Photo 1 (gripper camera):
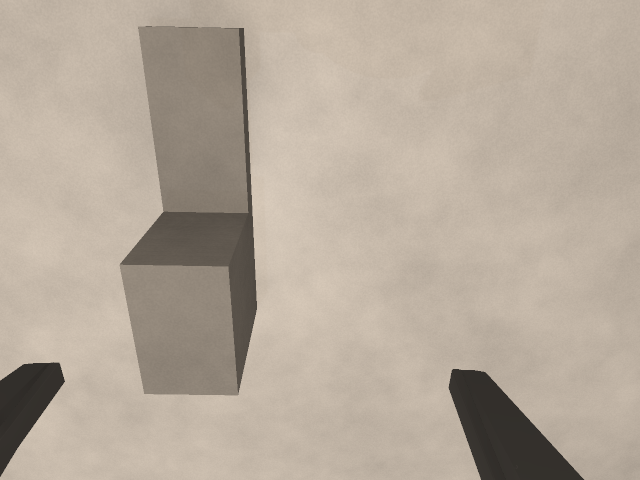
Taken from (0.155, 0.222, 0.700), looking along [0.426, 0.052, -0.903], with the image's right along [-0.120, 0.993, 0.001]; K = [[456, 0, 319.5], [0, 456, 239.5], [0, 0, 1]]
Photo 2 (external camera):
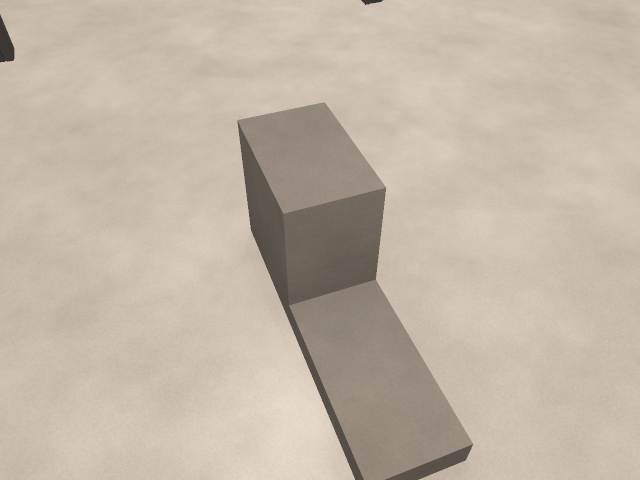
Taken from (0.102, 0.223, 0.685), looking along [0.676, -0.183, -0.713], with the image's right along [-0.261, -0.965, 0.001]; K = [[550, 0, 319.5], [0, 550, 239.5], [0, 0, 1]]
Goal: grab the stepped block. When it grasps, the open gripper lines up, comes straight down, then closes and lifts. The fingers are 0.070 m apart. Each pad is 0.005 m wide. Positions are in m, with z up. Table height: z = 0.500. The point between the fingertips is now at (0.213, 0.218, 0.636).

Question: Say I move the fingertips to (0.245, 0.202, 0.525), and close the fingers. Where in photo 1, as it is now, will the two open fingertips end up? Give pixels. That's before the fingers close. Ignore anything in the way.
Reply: (166, 247) and (330, 250)

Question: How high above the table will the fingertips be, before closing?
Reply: 0.025 m

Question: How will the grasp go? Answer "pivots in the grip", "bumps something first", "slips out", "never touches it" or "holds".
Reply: bumps something first
